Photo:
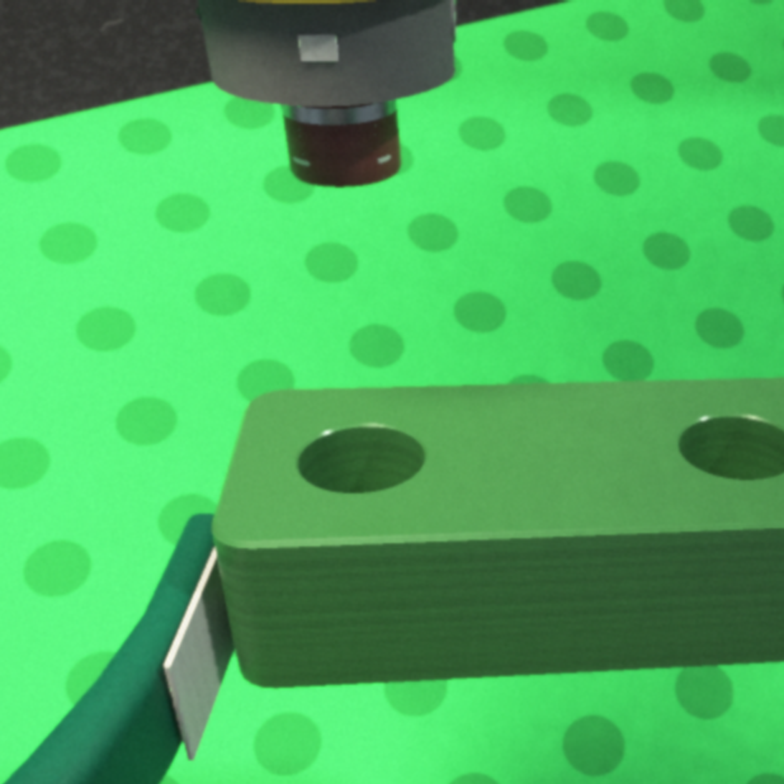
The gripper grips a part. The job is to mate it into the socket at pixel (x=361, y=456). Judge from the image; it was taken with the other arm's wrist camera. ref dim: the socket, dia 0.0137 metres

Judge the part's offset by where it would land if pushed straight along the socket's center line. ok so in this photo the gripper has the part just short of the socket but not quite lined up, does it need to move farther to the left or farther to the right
farther to the left
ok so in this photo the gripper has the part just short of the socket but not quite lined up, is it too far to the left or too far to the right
too far to the right
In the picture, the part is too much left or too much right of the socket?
Too much right
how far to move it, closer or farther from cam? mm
closer, 17.9 mm
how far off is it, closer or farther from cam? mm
farther, 17.9 mm
